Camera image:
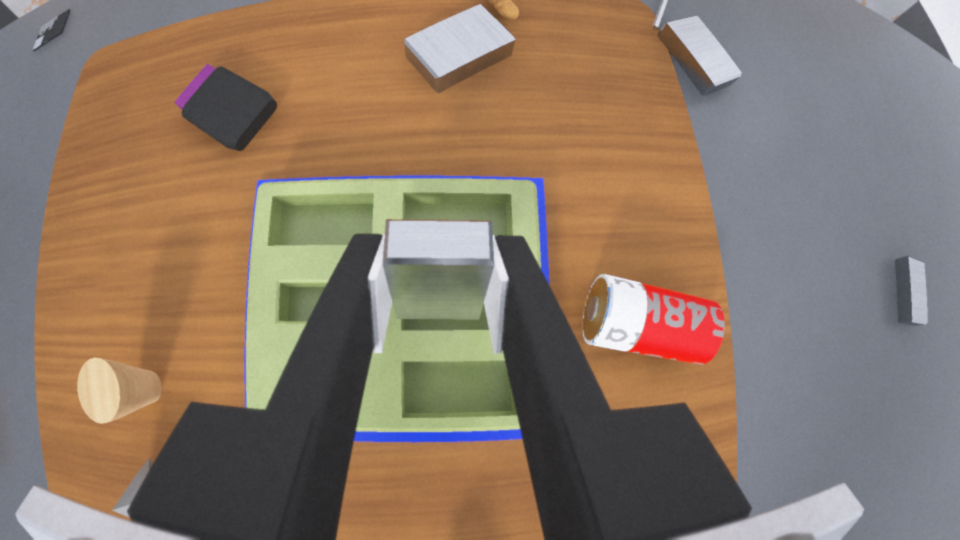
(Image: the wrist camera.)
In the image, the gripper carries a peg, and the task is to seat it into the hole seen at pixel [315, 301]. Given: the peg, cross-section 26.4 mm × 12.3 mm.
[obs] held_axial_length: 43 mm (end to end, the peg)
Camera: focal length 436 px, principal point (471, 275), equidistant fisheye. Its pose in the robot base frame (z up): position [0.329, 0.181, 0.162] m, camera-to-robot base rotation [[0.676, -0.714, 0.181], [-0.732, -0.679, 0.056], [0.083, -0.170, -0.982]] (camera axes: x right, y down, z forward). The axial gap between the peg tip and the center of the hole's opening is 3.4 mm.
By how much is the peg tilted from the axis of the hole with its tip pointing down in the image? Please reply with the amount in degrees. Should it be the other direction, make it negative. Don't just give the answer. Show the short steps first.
Tip at (438, 302)
30 mm back along its center line: (438, 262)
If it were straight, that would be at (439, 289)
The difference has a component of 27.7 px up in the image
At about 3.78 px/mm, that's 27.7 / 3.78 = 7.3 mm
Its tail end leans asin(7.3 / 30) = 14° that way, so its tip points down in the image
=> 14
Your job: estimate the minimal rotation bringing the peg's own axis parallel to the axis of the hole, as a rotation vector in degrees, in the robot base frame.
[10, -10, 0]
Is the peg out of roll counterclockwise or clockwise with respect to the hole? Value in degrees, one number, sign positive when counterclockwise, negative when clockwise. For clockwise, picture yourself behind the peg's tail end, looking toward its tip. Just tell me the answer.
-1
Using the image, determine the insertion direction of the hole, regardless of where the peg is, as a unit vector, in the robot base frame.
[0.00, 0.00, -1.00]
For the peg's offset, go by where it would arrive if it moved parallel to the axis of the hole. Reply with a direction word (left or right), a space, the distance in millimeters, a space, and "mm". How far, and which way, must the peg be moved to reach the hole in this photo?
left 42.1 mm
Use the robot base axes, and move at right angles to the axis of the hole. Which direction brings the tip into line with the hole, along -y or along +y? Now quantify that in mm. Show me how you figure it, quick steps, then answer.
Move right ≈ -42.1 mm, along [0.68, -0.73, 0.00]
Move down in the image ≈ 0.2 mm, along [-0.73, -0.68, 0.00]
y: -42.1 × -0.73 + 0.2 × -0.68 = 30.6 mm
=> +y, 30.6 mm
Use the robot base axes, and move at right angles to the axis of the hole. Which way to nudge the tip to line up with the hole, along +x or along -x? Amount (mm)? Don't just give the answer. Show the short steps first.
Move right ≈ -42.1 mm, along [0.68, -0.73, 0.00]
Move down in the image ≈ 0.2 mm, along [-0.73, -0.68, 0.00]
x: -42.1 × 0.68 + 0.2 × -0.73 = -28.8 mm
=> -x, 28.8 mm
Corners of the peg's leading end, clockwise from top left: (402, 288), (474, 288), (475, 316), (401, 316)
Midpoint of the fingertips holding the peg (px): (438, 266)
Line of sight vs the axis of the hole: 17°
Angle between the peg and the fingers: 48°
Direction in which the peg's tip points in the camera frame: [-0.07, 0.41, 0.91]
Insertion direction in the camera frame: [-0.08, 0.17, 0.98]
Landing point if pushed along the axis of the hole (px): (438, 303)
